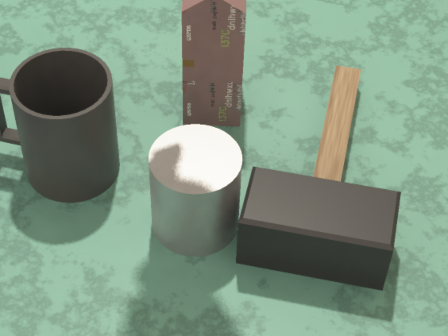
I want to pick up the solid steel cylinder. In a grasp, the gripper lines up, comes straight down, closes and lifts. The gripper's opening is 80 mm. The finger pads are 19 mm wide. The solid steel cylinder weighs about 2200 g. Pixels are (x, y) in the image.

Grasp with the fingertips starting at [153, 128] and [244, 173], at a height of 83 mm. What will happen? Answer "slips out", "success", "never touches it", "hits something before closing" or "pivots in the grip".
never touches it
